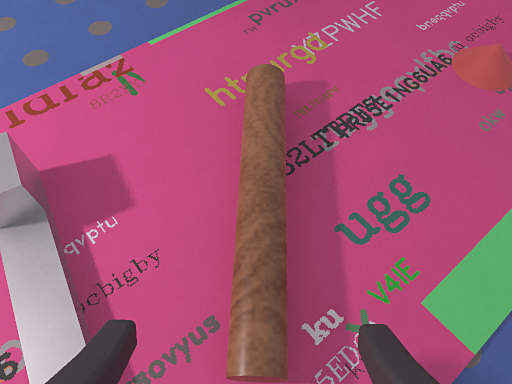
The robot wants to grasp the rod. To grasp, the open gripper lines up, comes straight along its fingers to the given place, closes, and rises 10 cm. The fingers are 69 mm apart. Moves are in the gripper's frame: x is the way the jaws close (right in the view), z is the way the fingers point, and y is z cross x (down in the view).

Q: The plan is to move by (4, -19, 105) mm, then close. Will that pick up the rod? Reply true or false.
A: true

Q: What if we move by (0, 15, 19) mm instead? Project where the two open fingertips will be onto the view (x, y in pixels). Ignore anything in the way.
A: (154, 339) and (340, 343)

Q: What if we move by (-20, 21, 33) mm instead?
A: (113, 331) and (283, 334)
